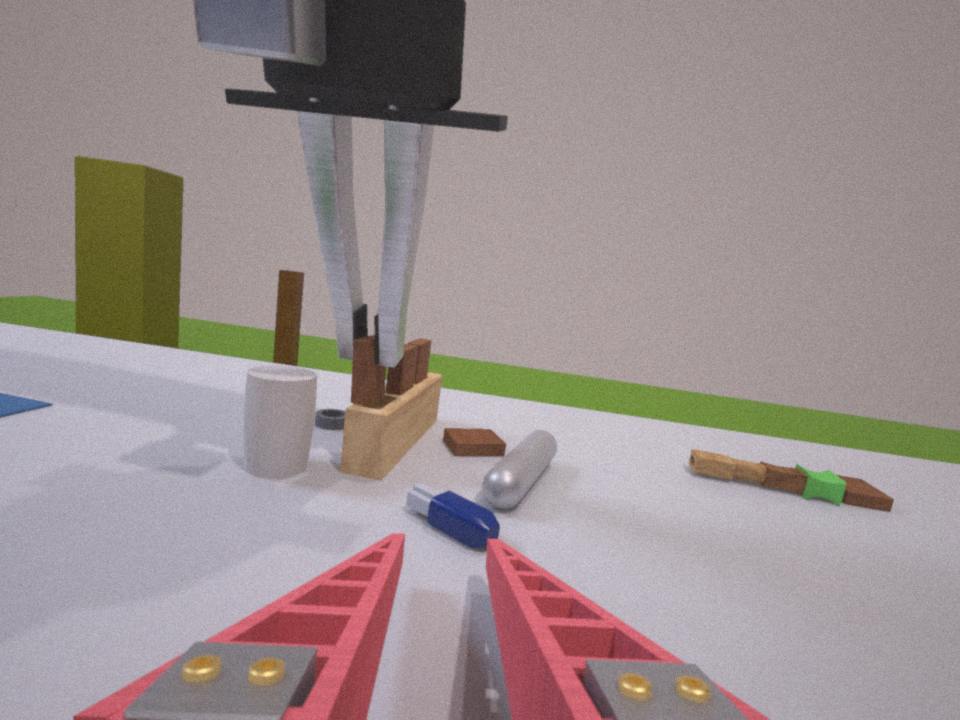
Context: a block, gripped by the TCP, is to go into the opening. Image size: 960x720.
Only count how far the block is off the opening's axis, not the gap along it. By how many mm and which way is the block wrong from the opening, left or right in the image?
7 mm left
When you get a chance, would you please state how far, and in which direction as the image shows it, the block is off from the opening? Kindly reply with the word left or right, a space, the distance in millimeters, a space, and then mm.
left 7 mm
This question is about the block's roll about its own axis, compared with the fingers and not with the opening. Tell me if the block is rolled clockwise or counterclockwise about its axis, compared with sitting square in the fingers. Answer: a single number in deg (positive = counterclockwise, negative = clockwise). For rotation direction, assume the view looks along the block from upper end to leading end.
0
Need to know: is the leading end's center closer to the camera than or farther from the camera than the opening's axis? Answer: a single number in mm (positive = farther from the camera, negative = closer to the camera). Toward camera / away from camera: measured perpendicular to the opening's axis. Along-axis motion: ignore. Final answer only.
2
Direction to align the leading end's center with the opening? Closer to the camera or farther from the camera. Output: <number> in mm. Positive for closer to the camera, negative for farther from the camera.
2
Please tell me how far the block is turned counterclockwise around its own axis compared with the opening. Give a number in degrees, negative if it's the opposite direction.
0
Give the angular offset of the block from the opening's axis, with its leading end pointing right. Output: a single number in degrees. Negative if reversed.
3
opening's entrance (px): (380, 401)
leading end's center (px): (368, 398)
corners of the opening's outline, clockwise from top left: (360, 406), (380, 394), (398, 397), (379, 409)
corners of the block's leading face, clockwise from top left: (351, 403), (370, 392), (384, 394), (365, 405)
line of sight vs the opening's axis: 74°
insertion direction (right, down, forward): [-0.14, 0.97, 0.18]
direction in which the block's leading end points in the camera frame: [-0.09, 0.98, 0.17]
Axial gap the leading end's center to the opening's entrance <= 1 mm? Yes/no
yes
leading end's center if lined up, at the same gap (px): (380, 400)
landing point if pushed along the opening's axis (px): (368, 399)
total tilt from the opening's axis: 3°
